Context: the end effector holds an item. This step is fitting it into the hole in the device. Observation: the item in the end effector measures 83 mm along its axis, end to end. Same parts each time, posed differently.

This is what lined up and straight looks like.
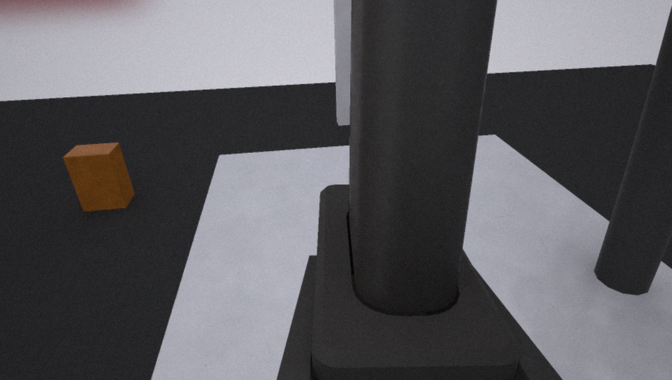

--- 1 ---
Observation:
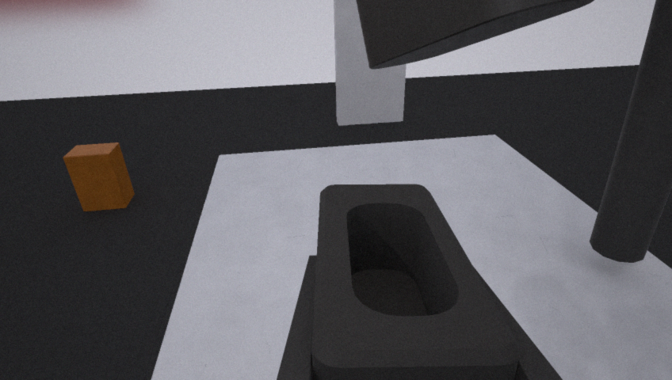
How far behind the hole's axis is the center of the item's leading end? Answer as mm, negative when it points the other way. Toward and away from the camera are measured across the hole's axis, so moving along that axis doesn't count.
2
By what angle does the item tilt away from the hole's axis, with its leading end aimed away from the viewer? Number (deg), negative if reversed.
-9
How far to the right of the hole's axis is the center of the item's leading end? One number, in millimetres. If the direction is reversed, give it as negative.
9
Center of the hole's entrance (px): (393, 246)
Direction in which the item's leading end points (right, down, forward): [0.21, 0.96, 0.18]

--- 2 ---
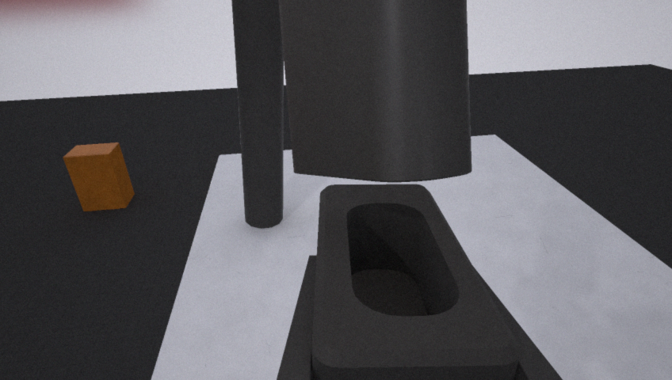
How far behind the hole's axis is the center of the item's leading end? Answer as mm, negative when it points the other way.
-1
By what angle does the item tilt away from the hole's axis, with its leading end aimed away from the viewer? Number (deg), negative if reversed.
-15
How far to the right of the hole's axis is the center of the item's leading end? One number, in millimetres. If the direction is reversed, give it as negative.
-6
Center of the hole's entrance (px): (393, 246)
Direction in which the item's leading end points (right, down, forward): [0.07, 0.99, 0.13]

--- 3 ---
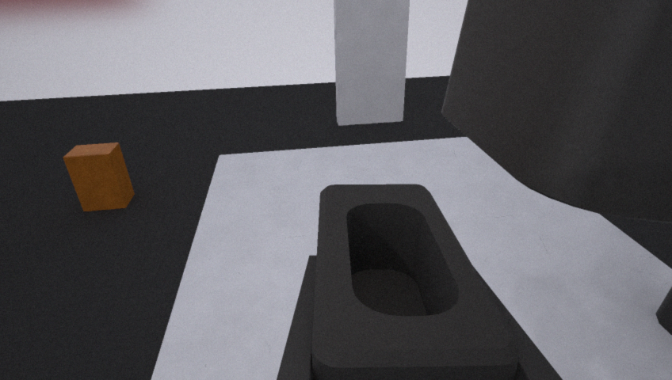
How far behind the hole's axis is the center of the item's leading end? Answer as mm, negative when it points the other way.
-16
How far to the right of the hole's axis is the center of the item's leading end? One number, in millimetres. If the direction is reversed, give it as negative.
21
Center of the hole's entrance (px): (393, 246)
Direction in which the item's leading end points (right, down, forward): [-0.13, 0.91, 0.39]

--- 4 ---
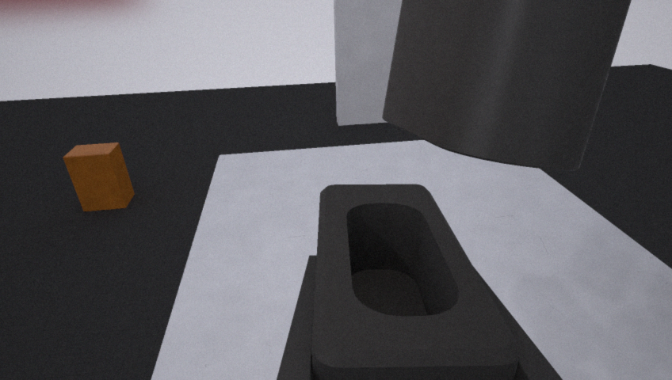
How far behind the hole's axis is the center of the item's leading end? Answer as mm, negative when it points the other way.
-10
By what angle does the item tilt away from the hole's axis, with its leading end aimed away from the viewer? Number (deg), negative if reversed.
-9
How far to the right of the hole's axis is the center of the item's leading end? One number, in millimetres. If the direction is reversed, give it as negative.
10
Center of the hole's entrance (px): (393, 246)
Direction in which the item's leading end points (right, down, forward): [-0.14, 0.95, 0.26]

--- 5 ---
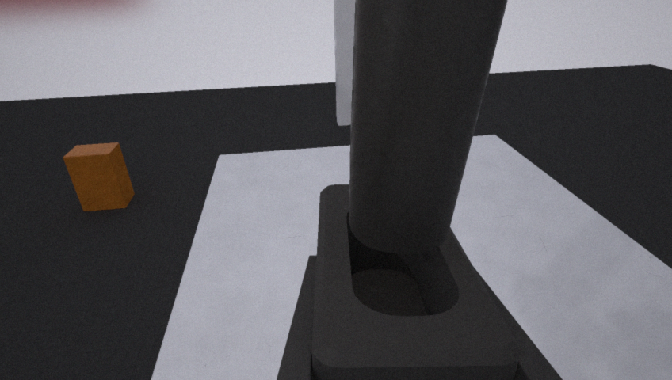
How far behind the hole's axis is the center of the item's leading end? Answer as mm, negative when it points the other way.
4
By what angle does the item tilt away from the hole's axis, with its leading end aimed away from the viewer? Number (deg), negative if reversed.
15
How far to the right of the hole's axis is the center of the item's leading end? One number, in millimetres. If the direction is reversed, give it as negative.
-1
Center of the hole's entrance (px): (393, 246)
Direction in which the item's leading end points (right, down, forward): [-0.01, 0.79, 0.62]

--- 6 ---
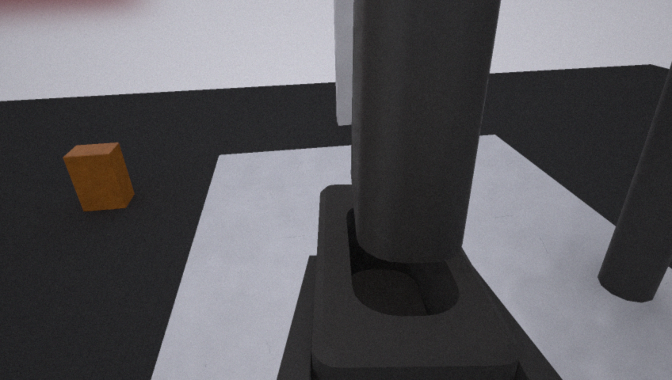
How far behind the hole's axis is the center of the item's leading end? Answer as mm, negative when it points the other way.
1
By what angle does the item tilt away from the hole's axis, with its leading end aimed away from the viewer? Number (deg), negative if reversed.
2
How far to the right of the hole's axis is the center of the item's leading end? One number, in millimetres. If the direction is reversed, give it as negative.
0
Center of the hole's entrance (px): (393, 246)
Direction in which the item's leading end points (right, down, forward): [0.00, 0.90, 0.43]

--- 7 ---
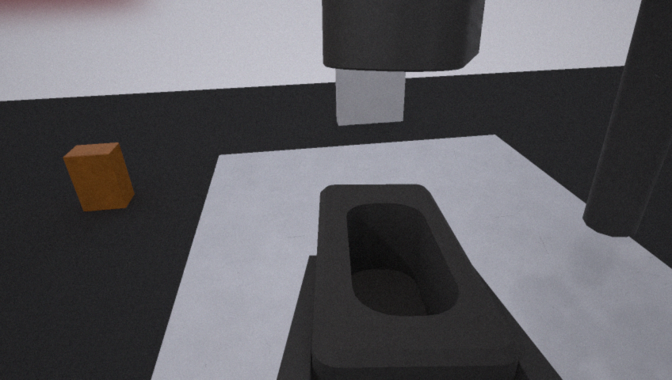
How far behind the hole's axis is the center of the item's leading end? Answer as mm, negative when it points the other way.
-8
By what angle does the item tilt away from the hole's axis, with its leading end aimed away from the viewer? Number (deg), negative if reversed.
-1
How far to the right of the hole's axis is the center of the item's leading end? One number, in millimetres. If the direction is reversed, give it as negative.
1
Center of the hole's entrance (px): (393, 246)
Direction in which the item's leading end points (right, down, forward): [0.00, 0.93, 0.37]
